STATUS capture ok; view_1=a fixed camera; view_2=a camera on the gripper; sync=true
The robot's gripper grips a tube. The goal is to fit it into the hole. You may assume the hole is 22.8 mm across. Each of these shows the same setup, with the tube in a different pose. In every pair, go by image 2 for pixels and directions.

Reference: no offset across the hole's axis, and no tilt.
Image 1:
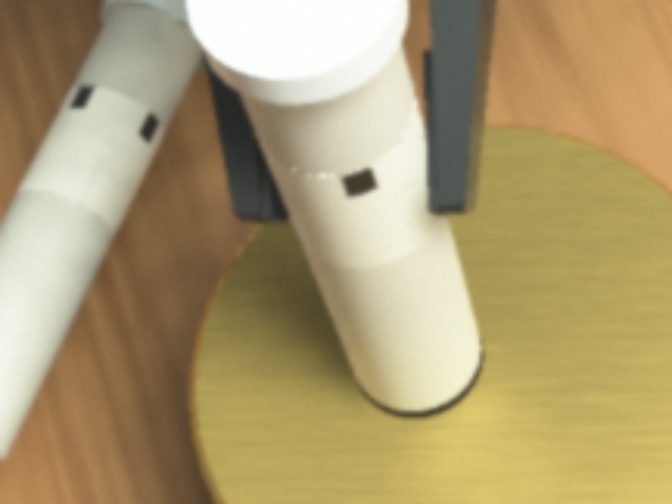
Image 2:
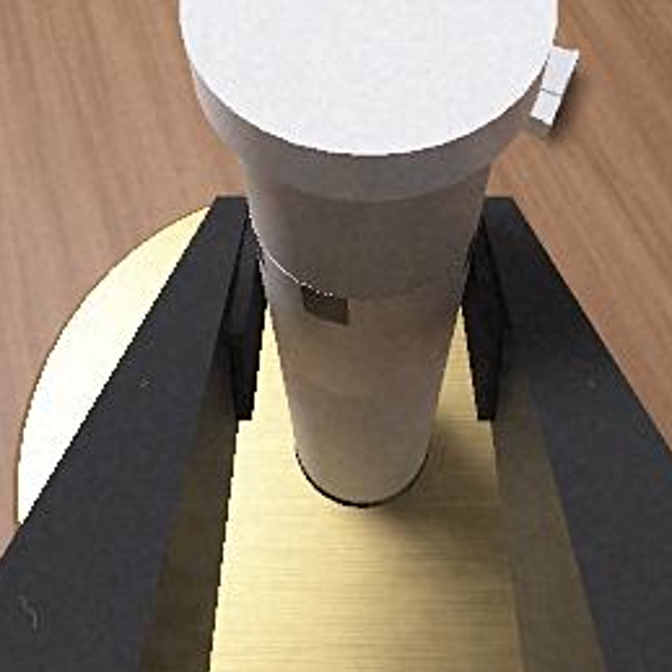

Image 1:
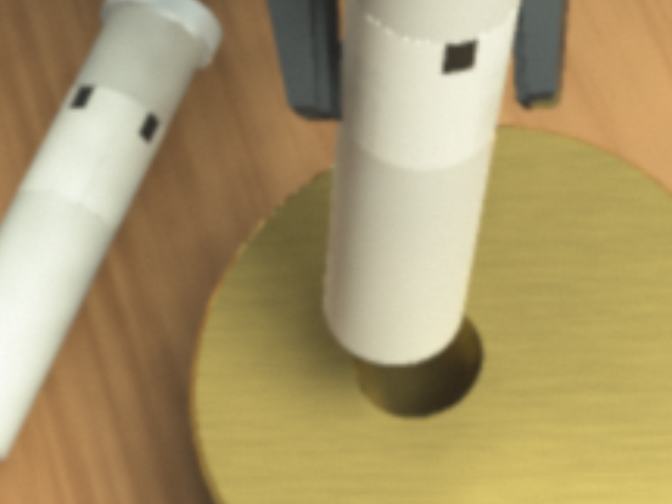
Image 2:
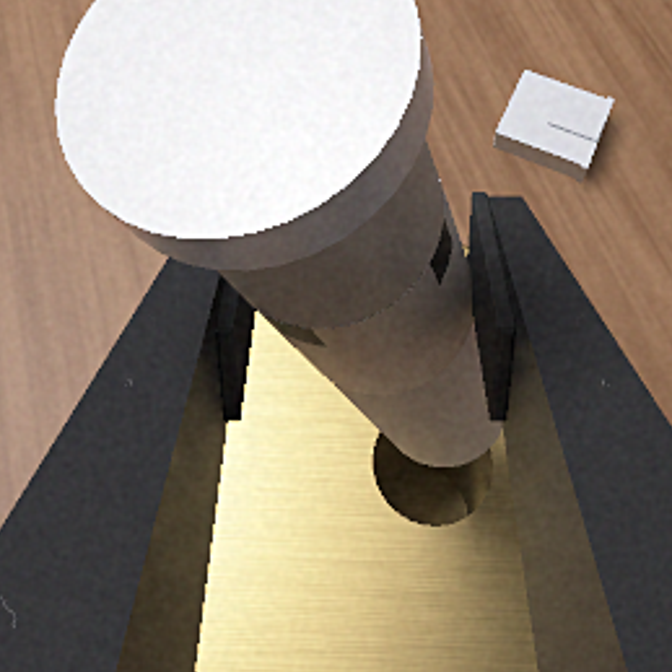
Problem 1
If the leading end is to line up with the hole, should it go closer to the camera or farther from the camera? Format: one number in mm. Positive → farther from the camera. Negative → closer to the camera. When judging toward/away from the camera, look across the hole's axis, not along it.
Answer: -3

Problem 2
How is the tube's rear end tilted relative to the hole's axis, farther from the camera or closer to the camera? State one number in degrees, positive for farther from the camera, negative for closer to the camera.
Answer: -9
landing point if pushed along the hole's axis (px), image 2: (433, 443)

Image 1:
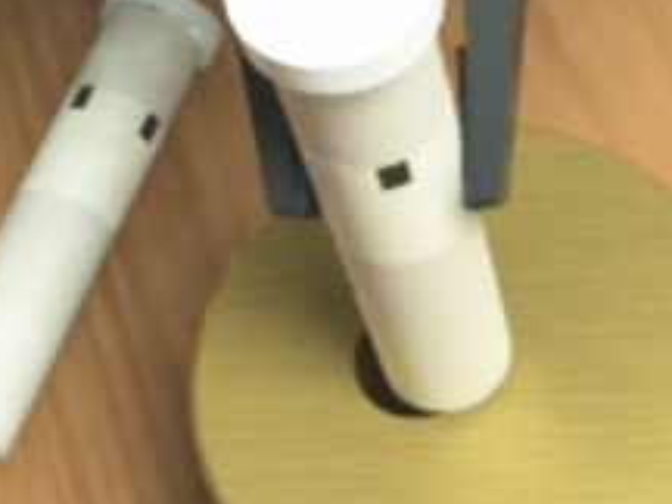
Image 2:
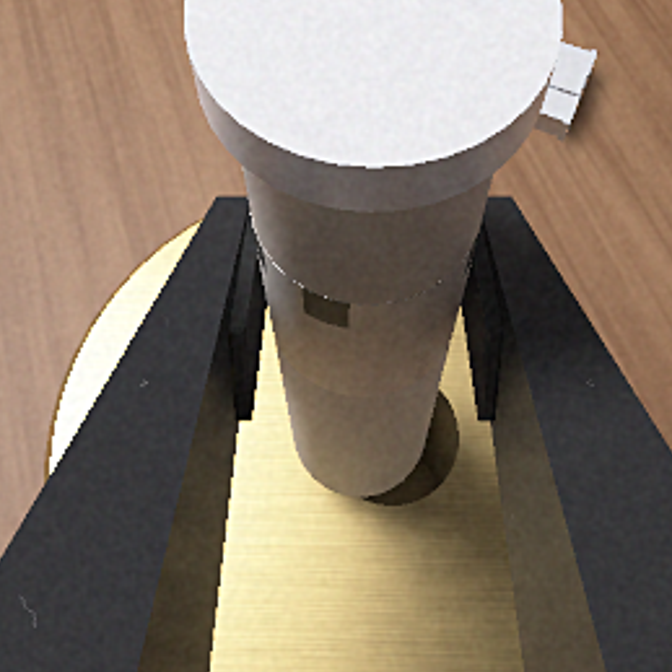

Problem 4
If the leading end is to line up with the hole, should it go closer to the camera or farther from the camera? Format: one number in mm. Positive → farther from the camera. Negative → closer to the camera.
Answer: 0

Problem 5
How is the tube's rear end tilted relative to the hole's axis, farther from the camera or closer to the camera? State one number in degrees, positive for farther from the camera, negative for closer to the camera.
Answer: -1

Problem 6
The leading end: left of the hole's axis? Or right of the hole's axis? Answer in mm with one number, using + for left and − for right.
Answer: 5
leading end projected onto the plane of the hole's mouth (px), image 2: (359, 430)

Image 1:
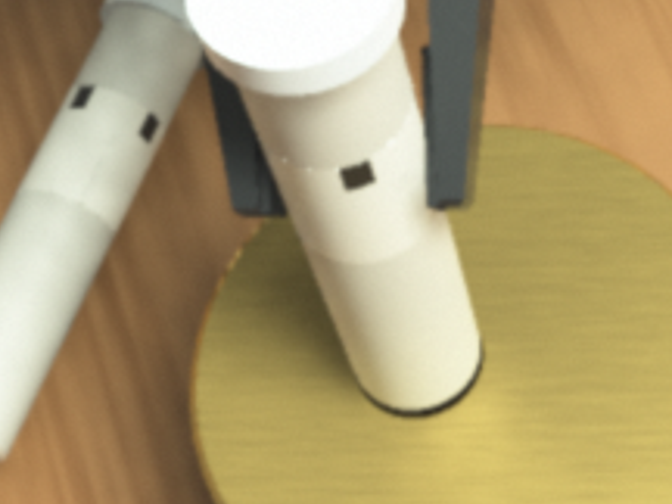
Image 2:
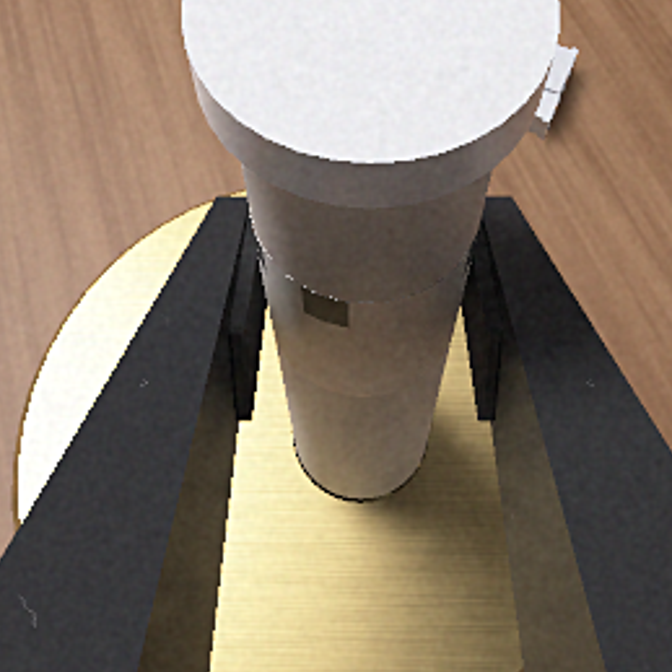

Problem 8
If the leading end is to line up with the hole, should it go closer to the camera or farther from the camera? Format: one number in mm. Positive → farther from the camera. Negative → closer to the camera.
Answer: 0

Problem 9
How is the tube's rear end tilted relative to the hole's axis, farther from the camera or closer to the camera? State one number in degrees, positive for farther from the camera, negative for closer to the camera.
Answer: -1

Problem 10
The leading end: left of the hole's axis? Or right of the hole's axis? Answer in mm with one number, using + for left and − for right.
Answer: 0
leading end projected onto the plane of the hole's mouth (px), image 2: (360, 432)
